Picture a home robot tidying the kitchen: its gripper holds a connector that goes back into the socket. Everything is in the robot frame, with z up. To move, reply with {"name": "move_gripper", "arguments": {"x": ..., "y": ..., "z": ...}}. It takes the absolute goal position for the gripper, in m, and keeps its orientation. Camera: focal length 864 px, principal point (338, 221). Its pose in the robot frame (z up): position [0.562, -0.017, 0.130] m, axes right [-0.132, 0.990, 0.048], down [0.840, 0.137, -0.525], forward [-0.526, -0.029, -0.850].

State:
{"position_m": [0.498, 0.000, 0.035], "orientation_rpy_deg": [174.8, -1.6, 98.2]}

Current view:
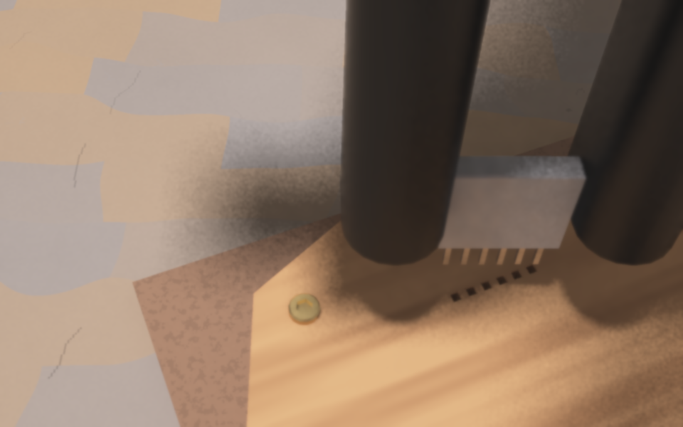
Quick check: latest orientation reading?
[174.8, -1.6, 98.2]
